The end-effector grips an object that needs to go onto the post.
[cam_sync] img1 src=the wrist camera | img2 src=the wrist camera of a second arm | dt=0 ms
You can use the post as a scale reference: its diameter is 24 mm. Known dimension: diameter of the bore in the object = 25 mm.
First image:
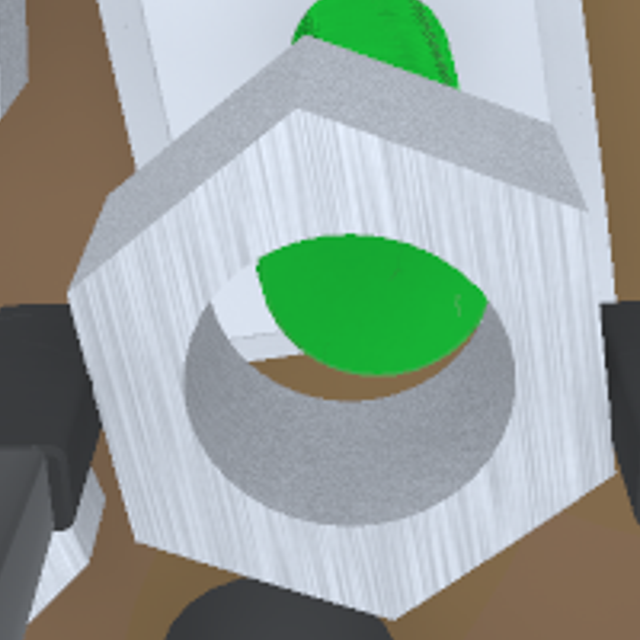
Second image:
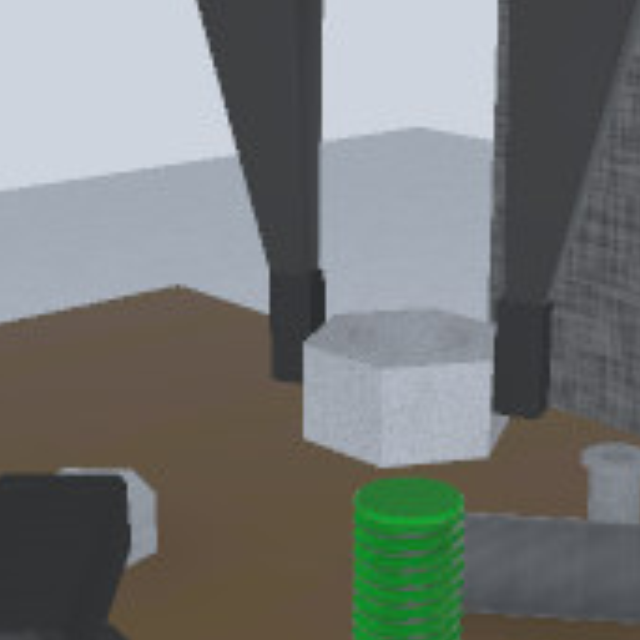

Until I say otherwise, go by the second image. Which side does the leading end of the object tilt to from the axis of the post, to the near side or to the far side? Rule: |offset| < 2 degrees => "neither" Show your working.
If it were straight, the object would be seen about 70° from end-on
It's seen about 70° from end-on
Its rear end leans 70 - 70 = 0°
=> neither

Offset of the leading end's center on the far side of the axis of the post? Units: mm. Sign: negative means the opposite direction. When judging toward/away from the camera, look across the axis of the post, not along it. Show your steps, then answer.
The second image: leading end at (407, 430), post at (409, 496)
The first image: leading end at (349, 276), post at (378, 274)
Let g be the gap along the axis, d the offset away from the second image's camera, and s the offset to the right in the second image
s ≈ -0.5 mm
In the second image it looks 13.8 mm out along the axis: 0.92 g + 0.39 d = 13.8
In the first image it looks 0.1 mm out along the axis: 0.41 g - 0.86 d - 0.31 s = 0.1
Solving: g = 12.5 mm, d = 6.0 mm
=> 6.0
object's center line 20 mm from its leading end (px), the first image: (349, 385)
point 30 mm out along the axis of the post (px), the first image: (385, 430)
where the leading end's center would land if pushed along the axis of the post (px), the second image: (407, 485)
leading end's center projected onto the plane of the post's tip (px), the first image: (349, 223)
